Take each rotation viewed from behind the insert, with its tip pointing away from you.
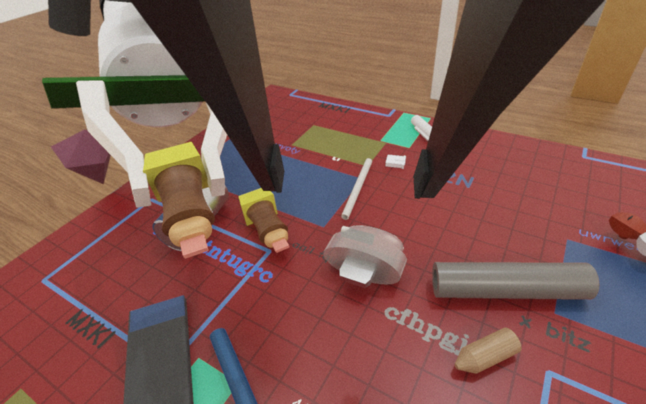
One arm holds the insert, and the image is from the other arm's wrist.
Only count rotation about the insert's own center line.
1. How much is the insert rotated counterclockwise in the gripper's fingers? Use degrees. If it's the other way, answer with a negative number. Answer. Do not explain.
-12
